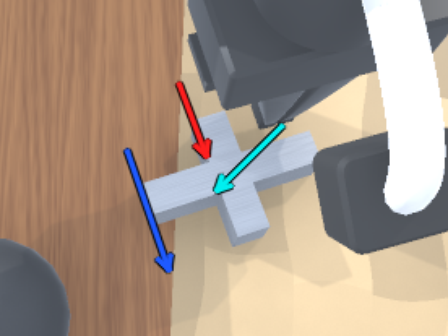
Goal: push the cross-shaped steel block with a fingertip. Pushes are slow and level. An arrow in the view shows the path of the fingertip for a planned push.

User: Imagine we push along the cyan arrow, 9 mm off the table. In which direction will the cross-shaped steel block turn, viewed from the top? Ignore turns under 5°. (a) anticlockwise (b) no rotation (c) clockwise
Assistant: b
